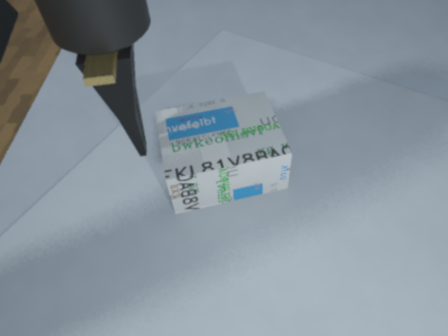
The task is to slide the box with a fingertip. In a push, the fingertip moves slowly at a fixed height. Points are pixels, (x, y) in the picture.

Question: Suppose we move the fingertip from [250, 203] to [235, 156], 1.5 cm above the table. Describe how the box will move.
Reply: It slides, and turns counterclockwise by about 20° (seen from above).
